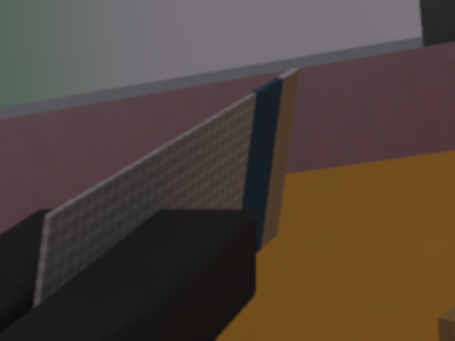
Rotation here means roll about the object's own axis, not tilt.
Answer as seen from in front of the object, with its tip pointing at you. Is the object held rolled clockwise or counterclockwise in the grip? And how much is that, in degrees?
counterclockwise, 8°
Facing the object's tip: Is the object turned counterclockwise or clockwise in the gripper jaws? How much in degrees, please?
counterclockwise, 8°
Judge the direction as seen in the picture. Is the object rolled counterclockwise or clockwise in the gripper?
clockwise
